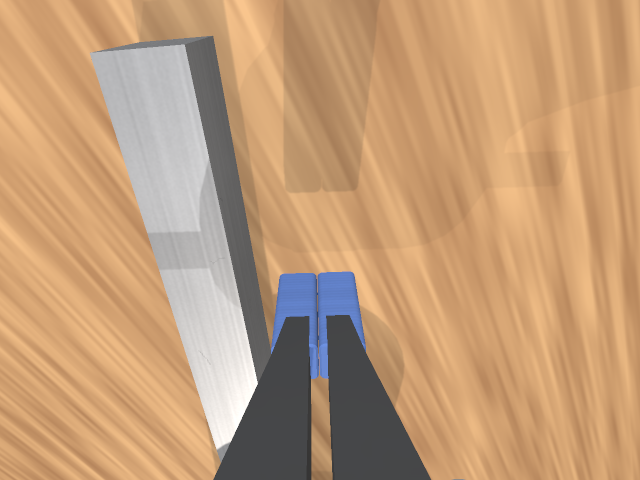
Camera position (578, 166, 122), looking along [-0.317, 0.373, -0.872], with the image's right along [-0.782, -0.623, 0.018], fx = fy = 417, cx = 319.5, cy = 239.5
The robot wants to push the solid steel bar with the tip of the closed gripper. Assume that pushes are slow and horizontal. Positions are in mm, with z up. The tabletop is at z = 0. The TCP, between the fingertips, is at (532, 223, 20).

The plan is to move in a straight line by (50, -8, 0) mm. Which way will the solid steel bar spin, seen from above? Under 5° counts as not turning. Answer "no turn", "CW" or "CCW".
CCW
